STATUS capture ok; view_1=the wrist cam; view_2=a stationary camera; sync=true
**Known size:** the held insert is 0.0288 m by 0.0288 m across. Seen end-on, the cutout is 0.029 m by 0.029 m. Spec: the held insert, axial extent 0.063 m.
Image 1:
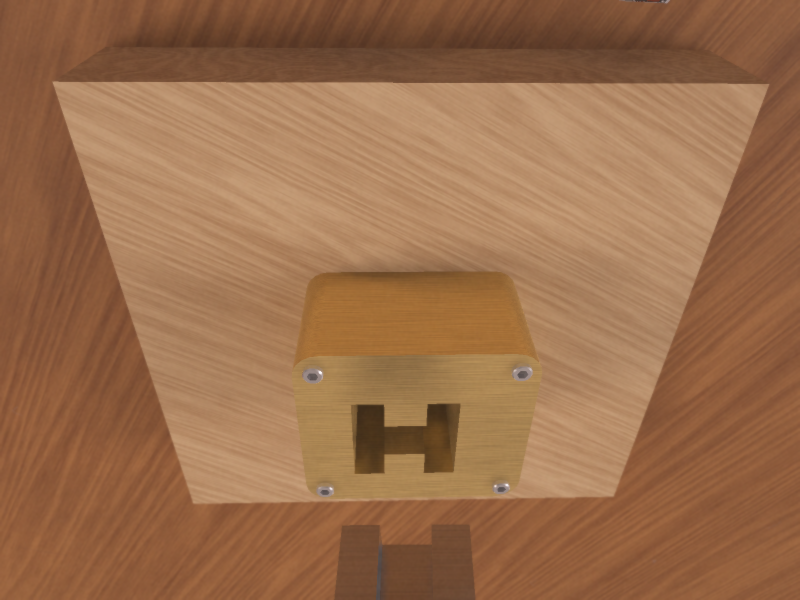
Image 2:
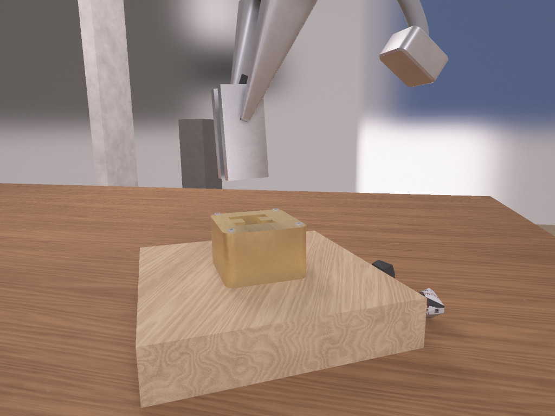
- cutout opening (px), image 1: [405, 440]
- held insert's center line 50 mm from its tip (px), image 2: [237, 105]
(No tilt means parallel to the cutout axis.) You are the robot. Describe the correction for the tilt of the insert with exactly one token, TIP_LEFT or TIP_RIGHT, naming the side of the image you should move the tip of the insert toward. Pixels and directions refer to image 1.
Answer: TIP_LEFT
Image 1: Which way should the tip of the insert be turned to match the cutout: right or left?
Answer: Left
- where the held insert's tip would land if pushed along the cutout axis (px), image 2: [244, 220]
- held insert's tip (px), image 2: [242, 177]
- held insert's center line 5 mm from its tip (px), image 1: [407, 577]
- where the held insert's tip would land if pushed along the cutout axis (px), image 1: [403, 452]
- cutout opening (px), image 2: [251, 219]
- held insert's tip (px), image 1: [408, 557]
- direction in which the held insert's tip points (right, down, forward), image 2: [0.06, 0.98, 0.16]
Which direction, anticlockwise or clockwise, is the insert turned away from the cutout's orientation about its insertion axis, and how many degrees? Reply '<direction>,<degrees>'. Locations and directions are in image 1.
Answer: anticlockwise,3.4
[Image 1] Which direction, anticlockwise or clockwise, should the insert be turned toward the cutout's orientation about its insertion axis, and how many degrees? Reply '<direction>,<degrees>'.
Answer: clockwise,3.4
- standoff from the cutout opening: 31.1 mm
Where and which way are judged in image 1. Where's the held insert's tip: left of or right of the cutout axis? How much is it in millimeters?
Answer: left, 0.5 mm
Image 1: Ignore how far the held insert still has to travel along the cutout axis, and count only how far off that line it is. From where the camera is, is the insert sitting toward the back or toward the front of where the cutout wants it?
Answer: back
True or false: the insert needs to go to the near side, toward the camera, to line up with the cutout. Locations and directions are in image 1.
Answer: True
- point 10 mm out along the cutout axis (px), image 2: [250, 206]
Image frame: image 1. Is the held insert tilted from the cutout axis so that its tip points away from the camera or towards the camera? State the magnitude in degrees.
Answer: towards, 2.1°
